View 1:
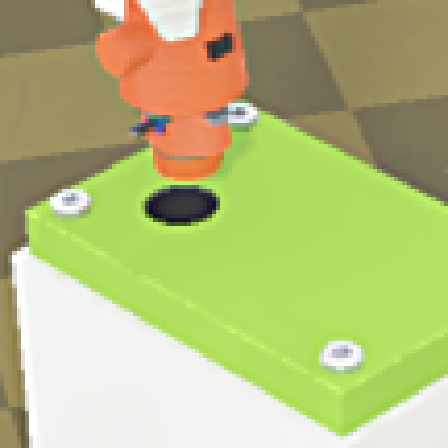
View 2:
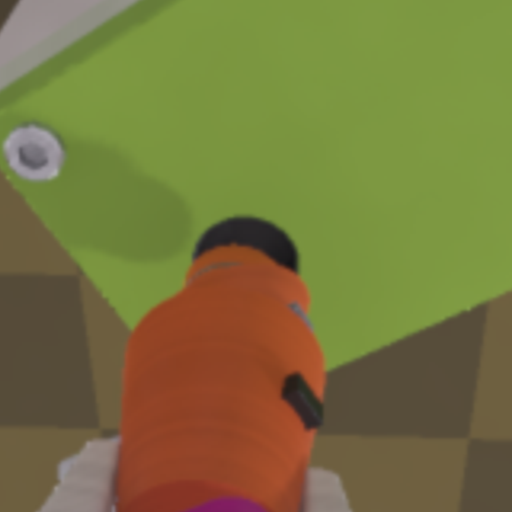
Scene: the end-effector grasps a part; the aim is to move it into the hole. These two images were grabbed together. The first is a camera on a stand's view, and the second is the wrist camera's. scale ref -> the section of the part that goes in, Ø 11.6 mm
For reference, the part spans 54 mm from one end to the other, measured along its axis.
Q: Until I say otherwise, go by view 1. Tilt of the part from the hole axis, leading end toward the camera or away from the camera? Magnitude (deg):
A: 0°

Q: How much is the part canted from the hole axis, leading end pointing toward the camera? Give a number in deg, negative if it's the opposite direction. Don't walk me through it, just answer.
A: 0

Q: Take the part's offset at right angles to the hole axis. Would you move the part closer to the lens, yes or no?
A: Yes

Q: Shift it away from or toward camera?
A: Toward
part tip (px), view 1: (188, 163)
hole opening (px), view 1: (181, 205)
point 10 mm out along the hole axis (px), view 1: (178, 154)
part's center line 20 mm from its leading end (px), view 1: (182, 58)
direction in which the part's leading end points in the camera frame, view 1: [0.07, 0.80, 0.59]
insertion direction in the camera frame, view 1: [0.07, 0.80, 0.59]
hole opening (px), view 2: (245, 263)
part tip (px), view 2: (235, 287)
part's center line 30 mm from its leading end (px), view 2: (211, 467)
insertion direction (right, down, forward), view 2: [0.09, -0.65, 0.76]
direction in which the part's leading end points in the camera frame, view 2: [0.09, -0.65, 0.76]
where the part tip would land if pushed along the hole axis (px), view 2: (240, 252)
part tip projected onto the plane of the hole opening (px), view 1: (190, 201)

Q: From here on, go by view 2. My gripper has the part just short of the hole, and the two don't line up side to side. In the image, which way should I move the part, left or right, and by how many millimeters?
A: Right, 0.8 mm

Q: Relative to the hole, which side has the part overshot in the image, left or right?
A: Left

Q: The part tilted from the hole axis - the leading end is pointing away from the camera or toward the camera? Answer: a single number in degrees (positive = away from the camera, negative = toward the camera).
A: 0
